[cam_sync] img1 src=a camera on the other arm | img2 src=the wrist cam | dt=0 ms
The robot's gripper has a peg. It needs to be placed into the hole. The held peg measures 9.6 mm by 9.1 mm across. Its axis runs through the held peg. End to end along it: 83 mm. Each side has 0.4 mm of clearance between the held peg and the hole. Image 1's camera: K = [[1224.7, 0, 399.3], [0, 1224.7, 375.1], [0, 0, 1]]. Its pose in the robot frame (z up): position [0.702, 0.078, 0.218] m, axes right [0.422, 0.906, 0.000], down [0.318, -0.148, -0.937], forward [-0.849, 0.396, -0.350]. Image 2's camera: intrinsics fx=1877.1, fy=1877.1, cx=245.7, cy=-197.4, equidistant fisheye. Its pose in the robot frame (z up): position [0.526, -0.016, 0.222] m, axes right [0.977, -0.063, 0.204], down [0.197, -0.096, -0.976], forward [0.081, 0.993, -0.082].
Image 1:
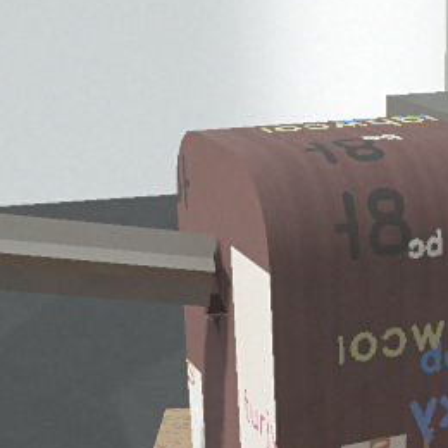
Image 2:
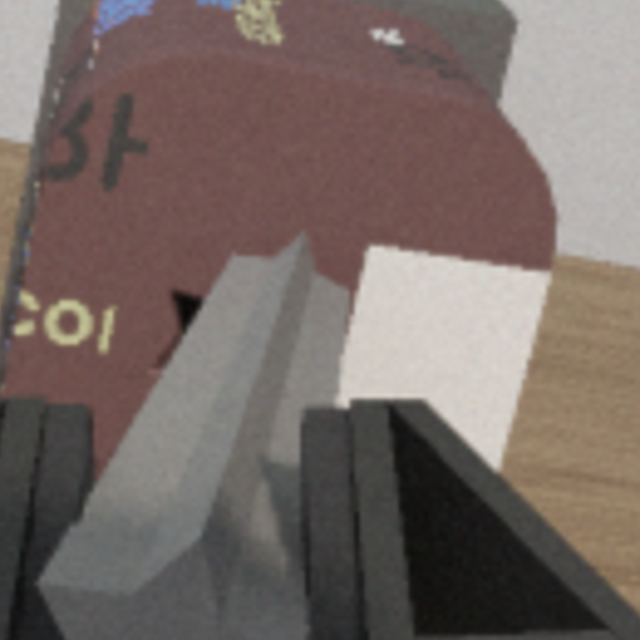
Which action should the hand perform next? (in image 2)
Swing the peg's back end 6 degrees to the right and 12 degrees away from the viewer, pivoting on its tip. Turn it 12 degrees clockwise, as seen from its back end. Move the peg 5.7 mm to the left and 3.7 mm away from the viewer. Then guide it straight in.
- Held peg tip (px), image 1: [210, 270]
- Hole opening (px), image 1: [213, 300]
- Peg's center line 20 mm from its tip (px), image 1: [55, 256]
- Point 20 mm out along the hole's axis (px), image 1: [66, 319]
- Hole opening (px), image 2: [220, 341]
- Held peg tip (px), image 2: [285, 292]
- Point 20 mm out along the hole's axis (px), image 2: [235, 448]
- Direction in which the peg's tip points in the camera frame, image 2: [0.07, 0.10, 0.99]
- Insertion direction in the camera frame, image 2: [-0.06, -0.10, 0.99]
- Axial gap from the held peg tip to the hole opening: 1.3 mm
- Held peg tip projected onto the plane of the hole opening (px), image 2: [284, 286]
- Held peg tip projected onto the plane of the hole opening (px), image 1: [219, 269]
